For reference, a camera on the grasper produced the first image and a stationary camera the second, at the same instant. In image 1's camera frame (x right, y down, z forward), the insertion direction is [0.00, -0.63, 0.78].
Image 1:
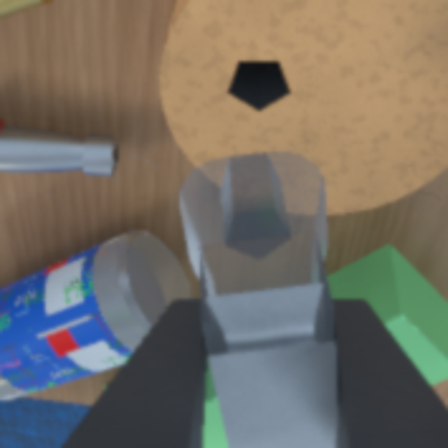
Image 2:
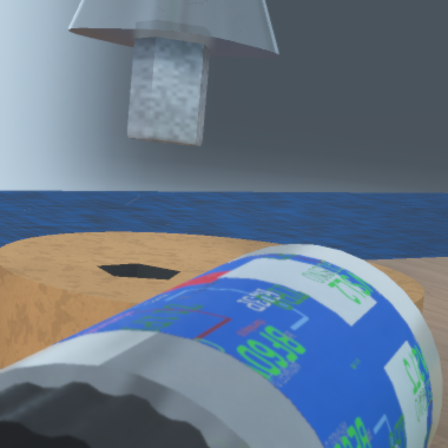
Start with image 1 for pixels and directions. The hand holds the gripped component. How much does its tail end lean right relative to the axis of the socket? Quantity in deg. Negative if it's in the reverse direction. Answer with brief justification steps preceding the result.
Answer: Tip at (249, 174)
50 mm back along its center line: (270, 341)
If it were straight, that would be at (244, 357)
The difference has a component of 25.5 px right
At about 5.7 px/mm, that's 25.5 / 5.7 = 4.5 mm
Its tail end leans asin(4.5 / 50) = 5° that way, so its tip points left
Final answer: +5

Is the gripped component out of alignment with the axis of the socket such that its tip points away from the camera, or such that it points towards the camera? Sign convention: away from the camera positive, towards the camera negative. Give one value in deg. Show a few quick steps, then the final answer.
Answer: If it were straight, the gripped component would be seen about 41° from end-on
It's seen about 36° from end-on
Its tail end leans 41 - 36 = 5° towards the camera, so its tip points away from the camera
Final answer: +5

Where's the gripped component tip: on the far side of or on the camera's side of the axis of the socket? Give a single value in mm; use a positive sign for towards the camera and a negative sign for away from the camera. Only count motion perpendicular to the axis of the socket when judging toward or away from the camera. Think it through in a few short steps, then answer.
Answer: Image 1: tip at (249, 174), socket at (259, 84)
Image 2: tip at (166, 142), socket at (139, 271)
Let g be the gap along the axis, d the offset away from image 1's camera, and s the offset to the right in image 1
s ≈ -1.6 mm
In image 1 it looks 20.4 mm out along the axis: 0.55 g + 0.83 d + 0.01 s = 20.4
In image 2 it looks 24.0 mm out along the axis: 0.98 g - 0.15 d + 0.11 s = 24.0
Solving: g = 25.8 mm, d = 7.5 mm
Final answer: -7.5

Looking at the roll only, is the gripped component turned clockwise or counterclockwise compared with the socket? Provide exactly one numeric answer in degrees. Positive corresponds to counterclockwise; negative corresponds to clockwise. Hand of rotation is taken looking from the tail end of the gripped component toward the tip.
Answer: +4
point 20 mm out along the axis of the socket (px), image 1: (258, 133)
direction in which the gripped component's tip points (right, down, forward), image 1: [-0.09, -0.56, 0.83]
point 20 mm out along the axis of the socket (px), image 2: (146, 167)
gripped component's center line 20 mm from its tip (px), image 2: (175, 31)
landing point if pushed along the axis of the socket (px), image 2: (157, 279)
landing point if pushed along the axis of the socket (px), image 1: (251, 108)
